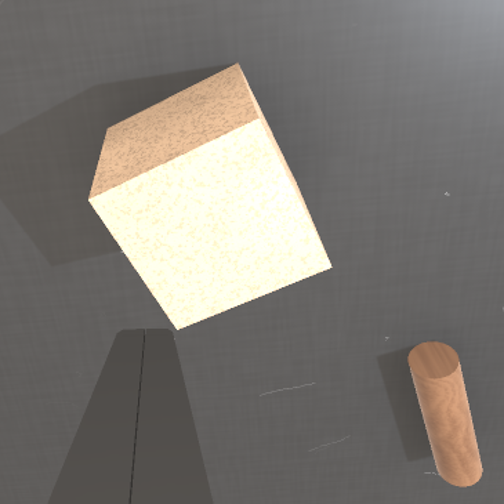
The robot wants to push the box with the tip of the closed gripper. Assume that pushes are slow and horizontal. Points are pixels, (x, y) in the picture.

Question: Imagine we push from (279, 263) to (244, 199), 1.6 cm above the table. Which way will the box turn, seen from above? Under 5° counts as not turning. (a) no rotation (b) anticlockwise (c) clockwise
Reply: b
